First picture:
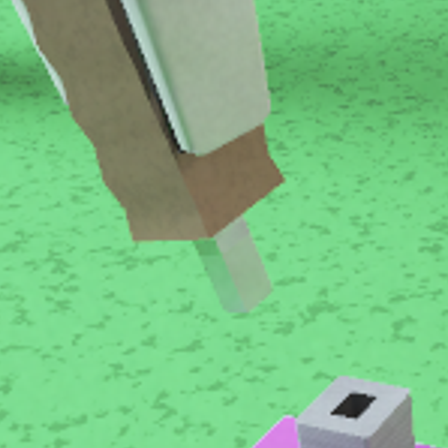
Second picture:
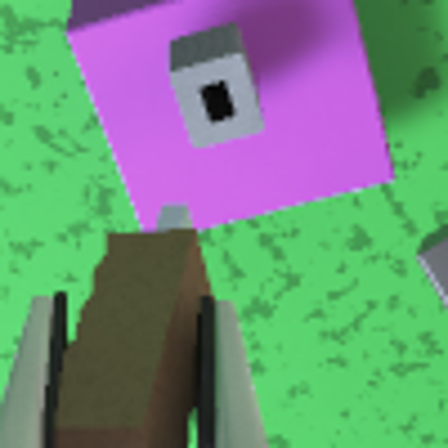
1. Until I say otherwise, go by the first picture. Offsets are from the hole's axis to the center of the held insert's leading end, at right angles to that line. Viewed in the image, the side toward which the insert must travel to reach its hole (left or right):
Right
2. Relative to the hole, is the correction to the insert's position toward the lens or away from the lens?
Away from the lens
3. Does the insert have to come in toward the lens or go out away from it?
out
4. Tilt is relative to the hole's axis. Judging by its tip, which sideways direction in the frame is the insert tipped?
Right
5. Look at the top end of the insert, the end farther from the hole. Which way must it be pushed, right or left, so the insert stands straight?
Right
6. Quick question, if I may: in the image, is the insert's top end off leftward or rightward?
It is off 13° leftward.
